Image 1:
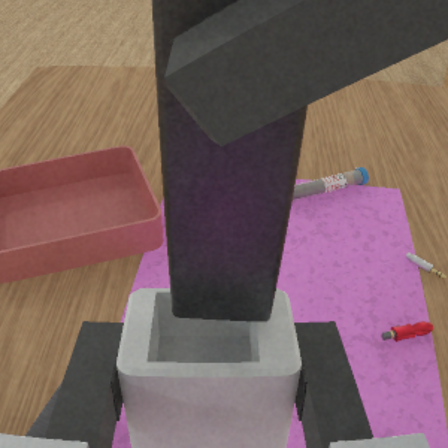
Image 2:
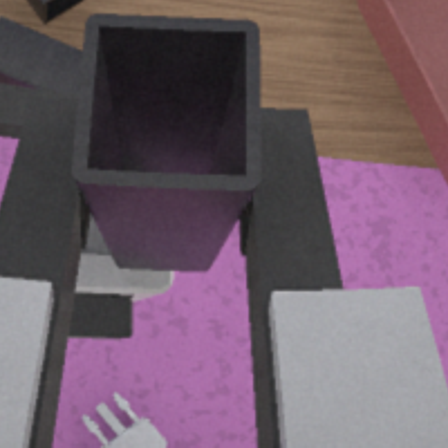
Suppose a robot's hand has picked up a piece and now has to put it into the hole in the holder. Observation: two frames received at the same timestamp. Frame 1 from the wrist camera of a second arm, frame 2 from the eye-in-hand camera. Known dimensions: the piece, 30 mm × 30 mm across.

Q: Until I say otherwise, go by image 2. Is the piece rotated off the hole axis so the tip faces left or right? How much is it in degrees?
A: right, 15.9 deg
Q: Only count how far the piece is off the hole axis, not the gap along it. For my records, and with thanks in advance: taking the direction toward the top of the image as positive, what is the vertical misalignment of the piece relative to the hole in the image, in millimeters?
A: -5.7 mm
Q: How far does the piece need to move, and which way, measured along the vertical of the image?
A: 5.7 mm toward the top
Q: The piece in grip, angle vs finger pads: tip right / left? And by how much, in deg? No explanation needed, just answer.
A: 0.0 deg
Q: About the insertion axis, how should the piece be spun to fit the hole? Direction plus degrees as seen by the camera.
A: CCW 3.3°
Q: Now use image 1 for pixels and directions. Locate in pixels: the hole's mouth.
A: (203, 324)
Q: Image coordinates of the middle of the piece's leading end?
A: (223, 280)
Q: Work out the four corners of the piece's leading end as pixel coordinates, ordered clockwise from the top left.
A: (180, 242), (269, 246), (271, 322), (171, 317)
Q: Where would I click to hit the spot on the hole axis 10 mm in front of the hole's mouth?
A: (203, 299)
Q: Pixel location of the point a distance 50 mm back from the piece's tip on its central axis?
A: (229, 159)
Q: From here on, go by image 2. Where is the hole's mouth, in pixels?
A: (114, 207)
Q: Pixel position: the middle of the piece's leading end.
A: (164, 224)
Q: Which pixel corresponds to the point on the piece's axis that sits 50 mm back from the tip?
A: (165, 193)
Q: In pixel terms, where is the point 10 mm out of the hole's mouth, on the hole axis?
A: (122, 201)
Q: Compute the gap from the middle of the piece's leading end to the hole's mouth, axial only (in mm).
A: 5.8 mm
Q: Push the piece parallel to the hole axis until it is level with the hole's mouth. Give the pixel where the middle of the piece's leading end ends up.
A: (159, 227)
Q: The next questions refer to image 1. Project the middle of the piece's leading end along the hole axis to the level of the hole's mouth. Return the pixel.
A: (222, 294)
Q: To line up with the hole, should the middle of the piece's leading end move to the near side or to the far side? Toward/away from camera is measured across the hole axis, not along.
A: near side
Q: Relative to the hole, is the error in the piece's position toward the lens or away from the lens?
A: Away from the lens
